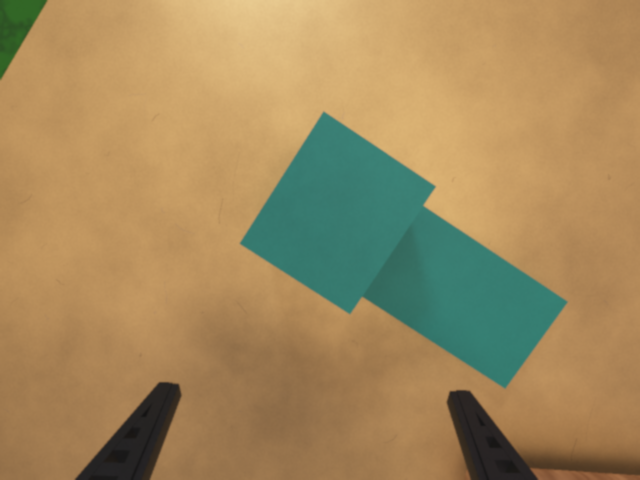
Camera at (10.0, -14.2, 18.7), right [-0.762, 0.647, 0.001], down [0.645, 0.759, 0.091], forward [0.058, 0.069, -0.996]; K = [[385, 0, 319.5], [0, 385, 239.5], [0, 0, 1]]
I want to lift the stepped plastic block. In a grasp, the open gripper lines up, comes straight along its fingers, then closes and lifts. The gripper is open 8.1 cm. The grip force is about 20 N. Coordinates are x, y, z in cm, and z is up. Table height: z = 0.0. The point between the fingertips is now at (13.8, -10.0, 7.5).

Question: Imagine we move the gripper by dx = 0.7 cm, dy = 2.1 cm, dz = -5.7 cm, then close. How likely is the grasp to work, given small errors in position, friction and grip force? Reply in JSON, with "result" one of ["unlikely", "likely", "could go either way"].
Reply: {"result": "unlikely"}
